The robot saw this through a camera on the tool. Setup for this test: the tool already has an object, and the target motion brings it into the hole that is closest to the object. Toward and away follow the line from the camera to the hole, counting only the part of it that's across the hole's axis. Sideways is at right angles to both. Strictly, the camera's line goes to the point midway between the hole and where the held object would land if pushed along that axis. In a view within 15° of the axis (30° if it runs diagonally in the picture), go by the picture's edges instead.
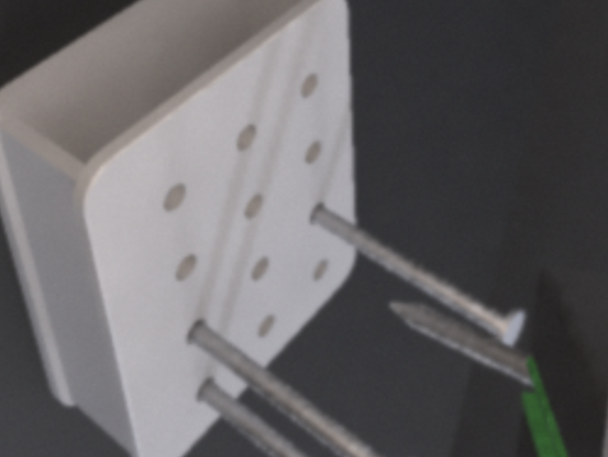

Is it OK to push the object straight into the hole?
No. Tilt the object's tail end 6° down in the image and 14° away from the camera, pivoting on its tip. Move the object 1.4 mm up in the image and 2.5 mm away from the camera. Then guide it straight in.
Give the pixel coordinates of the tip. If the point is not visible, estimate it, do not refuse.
[390, 303]
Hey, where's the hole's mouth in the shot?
[253, 206]
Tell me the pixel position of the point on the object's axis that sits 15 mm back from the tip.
[463, 337]
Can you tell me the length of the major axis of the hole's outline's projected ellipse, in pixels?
28
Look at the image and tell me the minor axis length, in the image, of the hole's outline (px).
13
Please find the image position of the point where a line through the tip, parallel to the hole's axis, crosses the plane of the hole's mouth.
[244, 209]
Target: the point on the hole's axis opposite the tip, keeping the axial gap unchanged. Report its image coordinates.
[399, 298]
